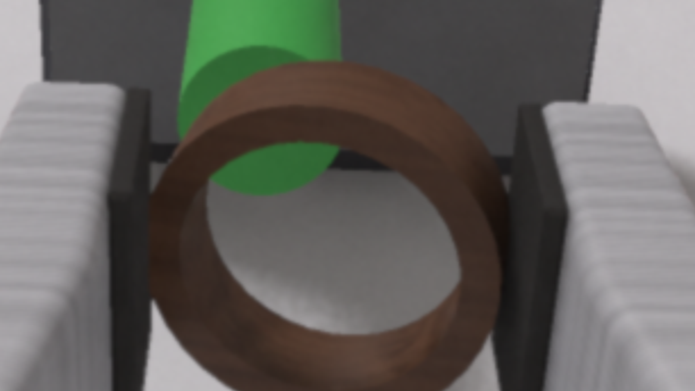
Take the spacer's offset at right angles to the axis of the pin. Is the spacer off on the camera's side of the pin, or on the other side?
the other side
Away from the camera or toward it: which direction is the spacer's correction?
Toward the camera.
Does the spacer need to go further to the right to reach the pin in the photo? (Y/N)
N
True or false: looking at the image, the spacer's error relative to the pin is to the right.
True
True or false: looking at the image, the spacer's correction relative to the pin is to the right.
False
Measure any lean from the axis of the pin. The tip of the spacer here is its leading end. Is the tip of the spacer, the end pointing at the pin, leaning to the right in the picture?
Yes
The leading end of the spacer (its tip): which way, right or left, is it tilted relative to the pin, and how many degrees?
Right, 12°
